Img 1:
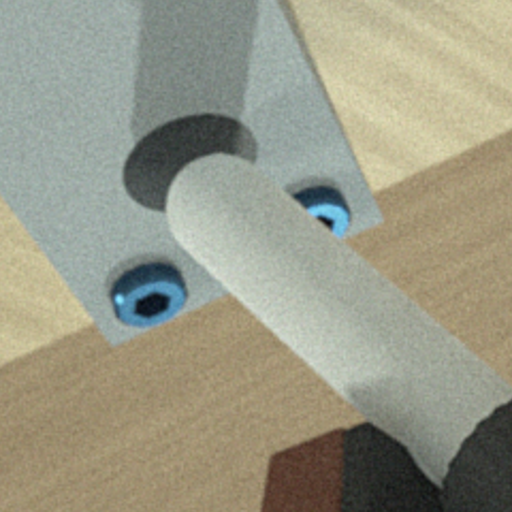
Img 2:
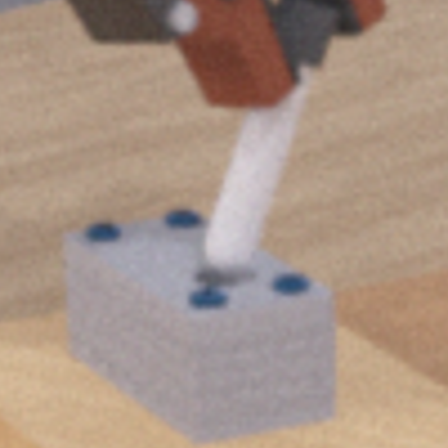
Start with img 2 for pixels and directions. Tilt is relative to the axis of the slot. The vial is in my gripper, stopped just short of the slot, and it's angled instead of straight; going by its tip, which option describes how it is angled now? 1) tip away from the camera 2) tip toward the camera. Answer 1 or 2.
2
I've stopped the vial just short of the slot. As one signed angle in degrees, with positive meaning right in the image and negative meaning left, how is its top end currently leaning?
20°
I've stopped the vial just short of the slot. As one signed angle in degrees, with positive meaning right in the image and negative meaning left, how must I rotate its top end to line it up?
-20°
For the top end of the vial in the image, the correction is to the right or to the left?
left
